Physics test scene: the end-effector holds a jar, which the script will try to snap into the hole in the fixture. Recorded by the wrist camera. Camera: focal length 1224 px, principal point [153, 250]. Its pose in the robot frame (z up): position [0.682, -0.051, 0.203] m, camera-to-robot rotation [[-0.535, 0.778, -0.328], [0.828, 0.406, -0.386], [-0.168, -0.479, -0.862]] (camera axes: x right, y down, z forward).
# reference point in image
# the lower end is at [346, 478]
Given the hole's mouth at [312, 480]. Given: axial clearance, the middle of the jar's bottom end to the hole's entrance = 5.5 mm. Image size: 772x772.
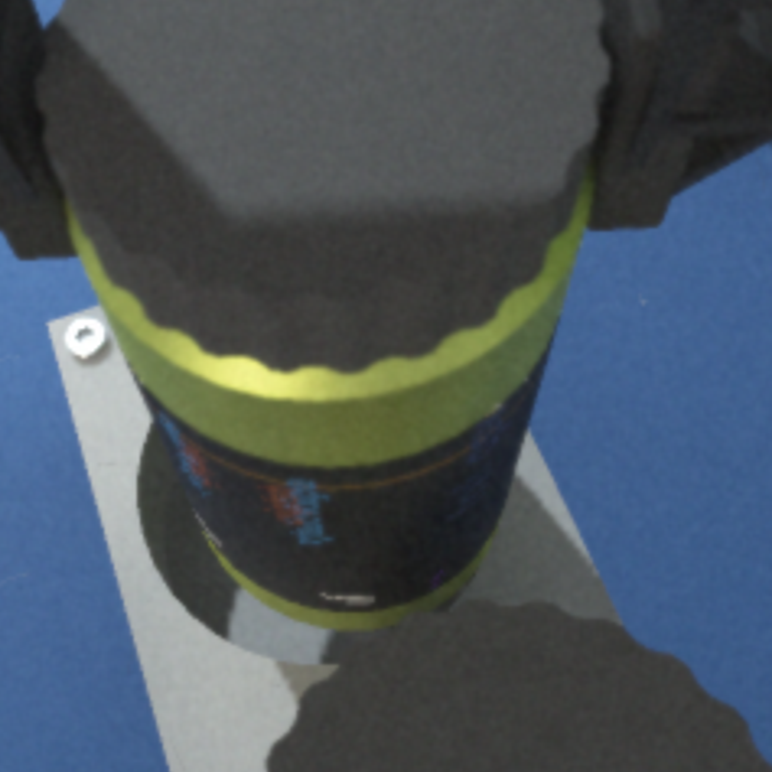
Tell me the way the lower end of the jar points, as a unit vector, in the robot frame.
[0.00, -0.01, -1.00]

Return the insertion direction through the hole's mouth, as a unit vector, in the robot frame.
[0.00, 0.00, -1.00]

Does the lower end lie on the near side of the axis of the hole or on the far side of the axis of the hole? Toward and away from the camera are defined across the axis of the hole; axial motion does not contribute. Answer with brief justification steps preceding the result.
Lower end at [346, 478], hole at [312, 480]
Gap along the axis ≈ 5.5 mm
Pushed straight in, it lands at [347, 490]
Its miss has a component of 14.5 px to the near side
Scale that way ≈ 6.71 px/mm
Offset = 14.5 / 6.71 = 2.2 mm
So: near side

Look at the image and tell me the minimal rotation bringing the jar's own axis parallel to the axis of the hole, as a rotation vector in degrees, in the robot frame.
[0, 0, 0]

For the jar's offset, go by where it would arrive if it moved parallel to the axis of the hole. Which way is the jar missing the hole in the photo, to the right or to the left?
It's missing it to the right.

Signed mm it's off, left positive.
-4.8 mm

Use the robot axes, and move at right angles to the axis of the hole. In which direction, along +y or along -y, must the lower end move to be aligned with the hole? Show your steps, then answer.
Move right ≈ -4.8 mm, along [-0.59, 0.80, 0.00]
Move to the far side ≈ 2.2 mm, along [-0.80, -0.59, 0.00]
y: -4.8 × 0.8 + 2.2 × -0.59 = -5.1 mm
So: -y
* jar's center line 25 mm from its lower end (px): [340, 414]
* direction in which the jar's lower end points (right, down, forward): [0.16, 0.48, 0.86]
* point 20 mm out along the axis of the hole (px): [303, 431]
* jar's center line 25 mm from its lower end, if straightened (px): [339, 413]
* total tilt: 0°
